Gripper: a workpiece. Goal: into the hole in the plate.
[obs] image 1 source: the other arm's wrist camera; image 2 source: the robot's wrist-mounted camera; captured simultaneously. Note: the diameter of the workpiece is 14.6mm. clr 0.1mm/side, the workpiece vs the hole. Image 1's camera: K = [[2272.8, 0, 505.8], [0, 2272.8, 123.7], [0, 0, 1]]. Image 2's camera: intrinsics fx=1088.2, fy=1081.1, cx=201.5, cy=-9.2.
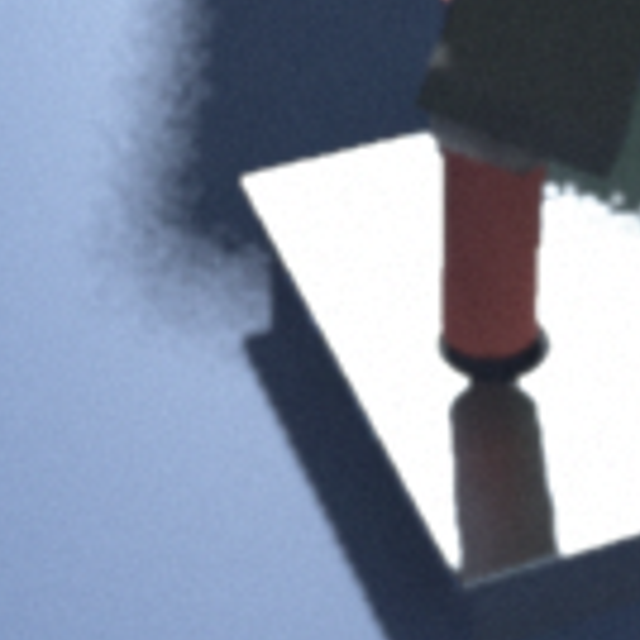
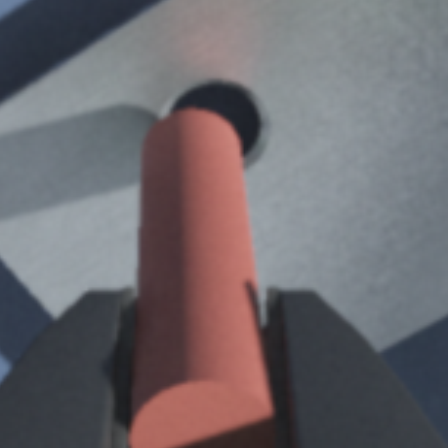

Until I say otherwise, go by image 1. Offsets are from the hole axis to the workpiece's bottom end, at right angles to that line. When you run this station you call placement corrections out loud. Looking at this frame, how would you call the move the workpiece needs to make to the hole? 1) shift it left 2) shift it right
2

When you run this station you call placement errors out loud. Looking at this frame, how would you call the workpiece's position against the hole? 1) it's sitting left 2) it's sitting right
1

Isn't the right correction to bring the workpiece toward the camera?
No
